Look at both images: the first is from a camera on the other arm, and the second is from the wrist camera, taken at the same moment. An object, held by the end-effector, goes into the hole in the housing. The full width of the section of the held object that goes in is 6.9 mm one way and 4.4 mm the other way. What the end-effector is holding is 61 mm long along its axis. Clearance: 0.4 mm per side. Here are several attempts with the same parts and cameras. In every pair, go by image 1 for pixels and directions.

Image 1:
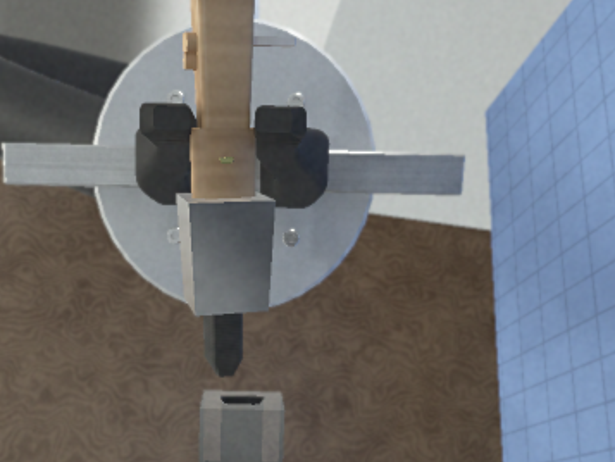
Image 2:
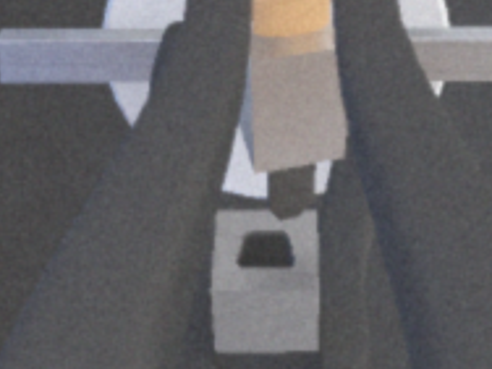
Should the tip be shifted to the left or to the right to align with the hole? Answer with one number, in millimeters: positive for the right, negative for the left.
3

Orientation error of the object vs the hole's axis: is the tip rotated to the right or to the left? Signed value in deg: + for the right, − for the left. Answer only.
1.3

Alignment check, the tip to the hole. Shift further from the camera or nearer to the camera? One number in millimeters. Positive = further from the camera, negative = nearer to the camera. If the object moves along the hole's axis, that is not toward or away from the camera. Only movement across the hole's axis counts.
2

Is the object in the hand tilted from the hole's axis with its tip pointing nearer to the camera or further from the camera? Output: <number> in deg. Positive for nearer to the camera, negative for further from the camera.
-9.6

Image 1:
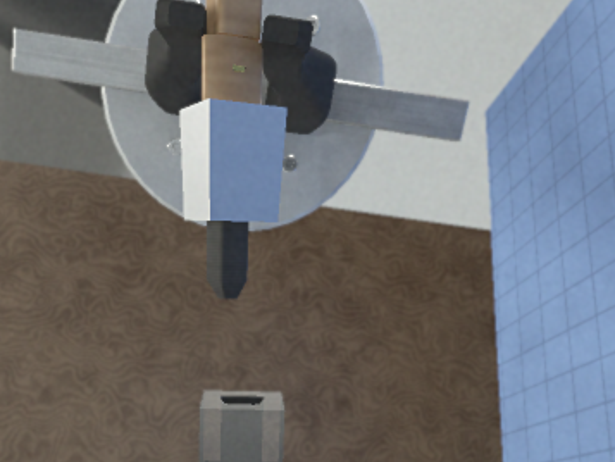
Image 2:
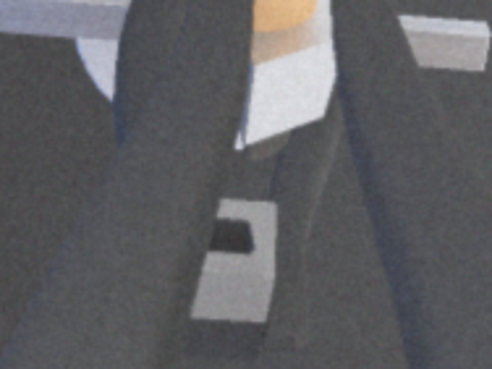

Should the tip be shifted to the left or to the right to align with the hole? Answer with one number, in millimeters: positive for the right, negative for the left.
3

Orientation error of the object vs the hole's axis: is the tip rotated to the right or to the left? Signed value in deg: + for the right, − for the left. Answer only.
0.0

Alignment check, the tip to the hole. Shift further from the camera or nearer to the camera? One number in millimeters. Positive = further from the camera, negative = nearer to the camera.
2

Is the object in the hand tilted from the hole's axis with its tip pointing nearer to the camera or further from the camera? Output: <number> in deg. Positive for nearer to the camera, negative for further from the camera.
0.0

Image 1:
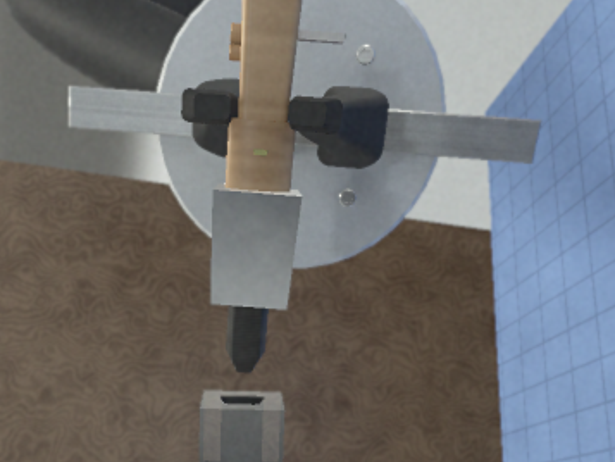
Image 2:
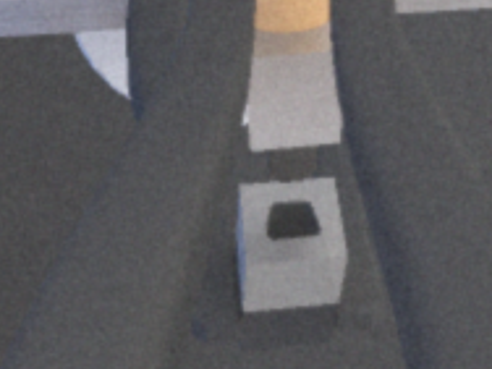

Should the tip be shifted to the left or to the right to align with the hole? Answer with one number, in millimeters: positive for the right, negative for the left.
0

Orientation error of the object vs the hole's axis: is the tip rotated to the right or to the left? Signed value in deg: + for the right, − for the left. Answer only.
-2.9

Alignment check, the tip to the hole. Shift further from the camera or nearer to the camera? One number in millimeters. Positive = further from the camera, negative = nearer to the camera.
3

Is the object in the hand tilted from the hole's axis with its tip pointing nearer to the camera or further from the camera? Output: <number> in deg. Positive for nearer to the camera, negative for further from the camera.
-7.6

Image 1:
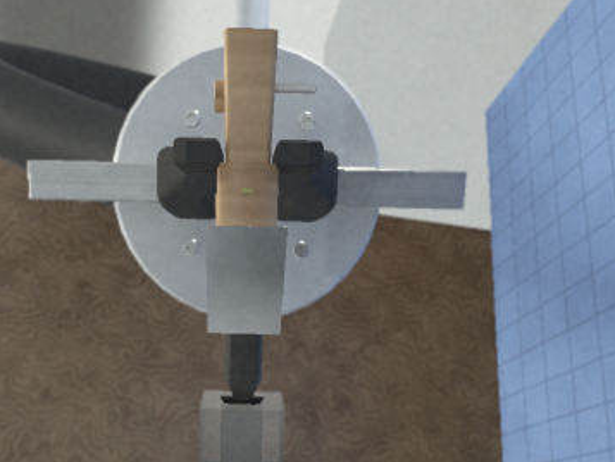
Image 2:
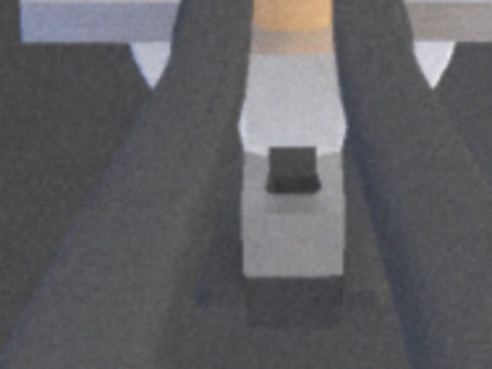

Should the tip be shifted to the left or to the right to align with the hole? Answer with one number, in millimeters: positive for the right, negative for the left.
0

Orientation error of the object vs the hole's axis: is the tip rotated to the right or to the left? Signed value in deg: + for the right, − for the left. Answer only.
0.0

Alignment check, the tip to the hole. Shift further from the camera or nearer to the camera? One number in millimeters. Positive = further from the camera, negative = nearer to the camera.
0

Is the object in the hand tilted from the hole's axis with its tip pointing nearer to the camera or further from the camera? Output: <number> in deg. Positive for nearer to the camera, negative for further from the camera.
0.0
